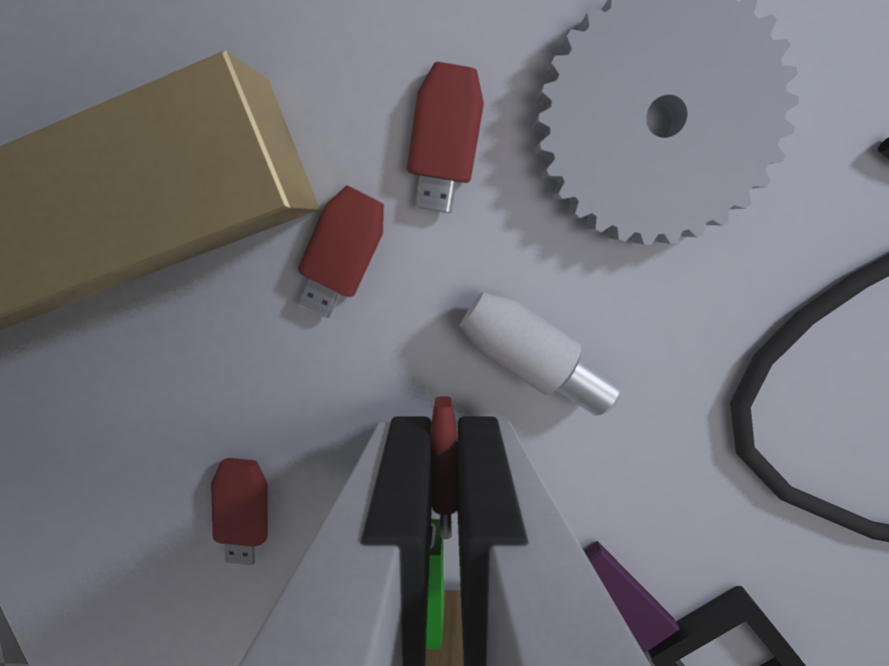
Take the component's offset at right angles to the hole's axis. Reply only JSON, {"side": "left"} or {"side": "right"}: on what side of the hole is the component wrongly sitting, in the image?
{"side": "right"}
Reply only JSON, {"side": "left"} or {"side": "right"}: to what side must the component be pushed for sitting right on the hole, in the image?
{"side": "left"}
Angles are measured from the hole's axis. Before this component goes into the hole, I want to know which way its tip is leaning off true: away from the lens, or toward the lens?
Toward the lens
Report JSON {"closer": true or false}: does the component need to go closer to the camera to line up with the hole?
{"closer": false}
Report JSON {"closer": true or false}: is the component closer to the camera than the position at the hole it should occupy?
{"closer": true}
